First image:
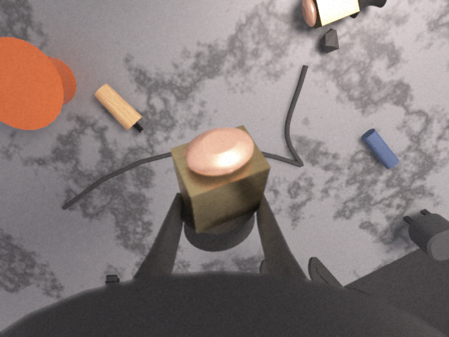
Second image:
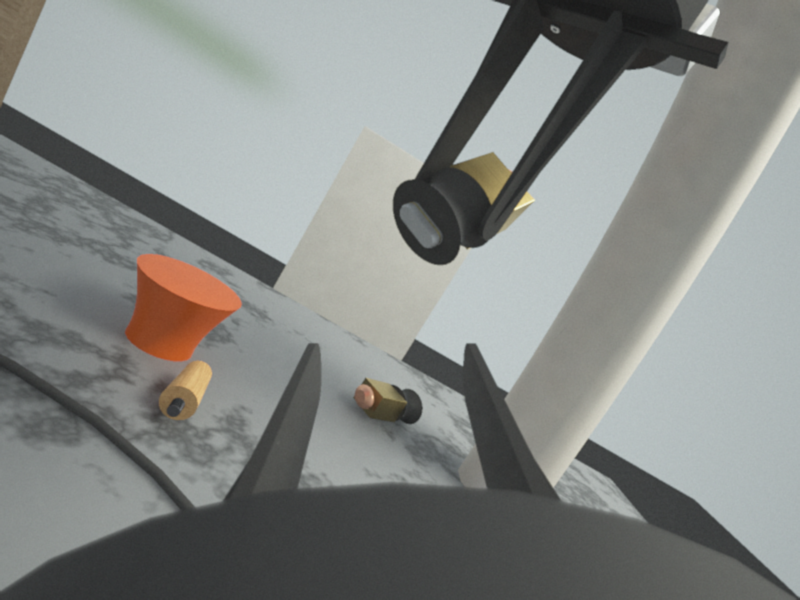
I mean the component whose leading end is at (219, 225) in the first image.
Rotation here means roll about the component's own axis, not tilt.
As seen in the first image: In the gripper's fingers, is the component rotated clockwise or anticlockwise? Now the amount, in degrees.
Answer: Anticlockwise, 23 degrees
